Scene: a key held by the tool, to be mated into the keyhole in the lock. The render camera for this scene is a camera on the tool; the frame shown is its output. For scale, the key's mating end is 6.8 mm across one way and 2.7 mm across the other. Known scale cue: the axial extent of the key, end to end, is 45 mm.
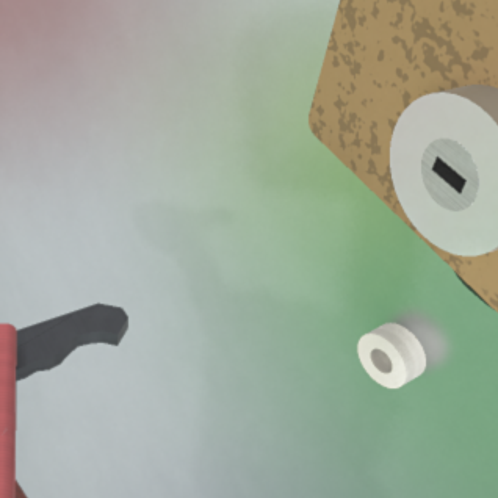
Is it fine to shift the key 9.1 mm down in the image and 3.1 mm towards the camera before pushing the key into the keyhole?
Not yet. That move goes the wrong way. Swing the key's back end 3° up in the image, pivoting on its leading end. Move the key 9.1 mm up in the image and 3.1 mm towards the camera. Then slide it straight in.
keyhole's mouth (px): x=448, y=174
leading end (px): x=125, y=318
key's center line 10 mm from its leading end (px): x=66, y=338
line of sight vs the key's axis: 71°
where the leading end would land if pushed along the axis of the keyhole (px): x=453, y=228
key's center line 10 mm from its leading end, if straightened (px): x=64, y=334
